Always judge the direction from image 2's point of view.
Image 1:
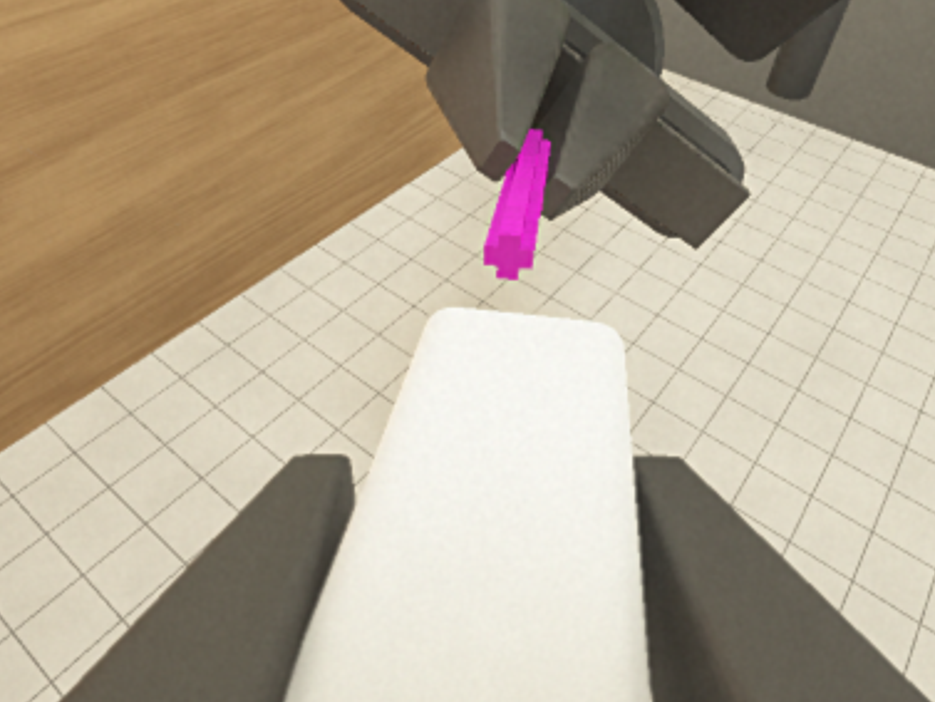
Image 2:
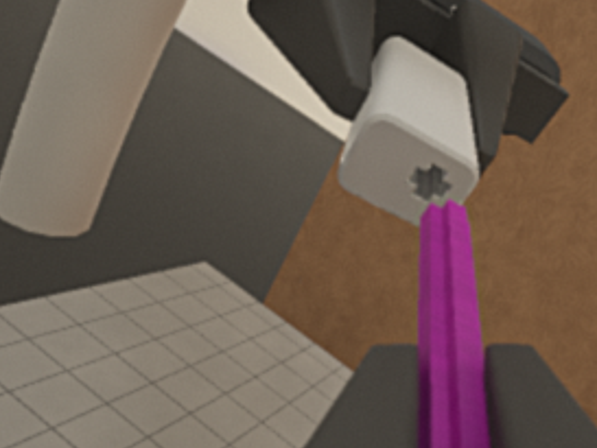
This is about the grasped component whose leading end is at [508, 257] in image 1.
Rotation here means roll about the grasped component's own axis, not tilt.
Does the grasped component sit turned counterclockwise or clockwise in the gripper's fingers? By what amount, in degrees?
31° clockwise
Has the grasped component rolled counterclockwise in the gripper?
no
